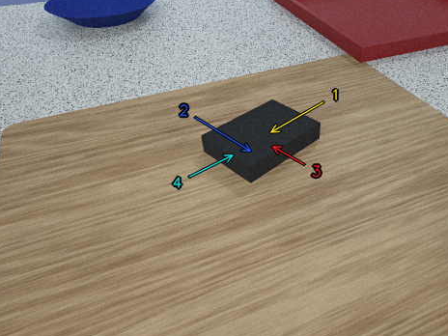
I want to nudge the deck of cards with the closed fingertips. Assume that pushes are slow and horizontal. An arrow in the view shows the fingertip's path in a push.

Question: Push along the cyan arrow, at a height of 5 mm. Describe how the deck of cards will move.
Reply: It slides along with almost no turn.
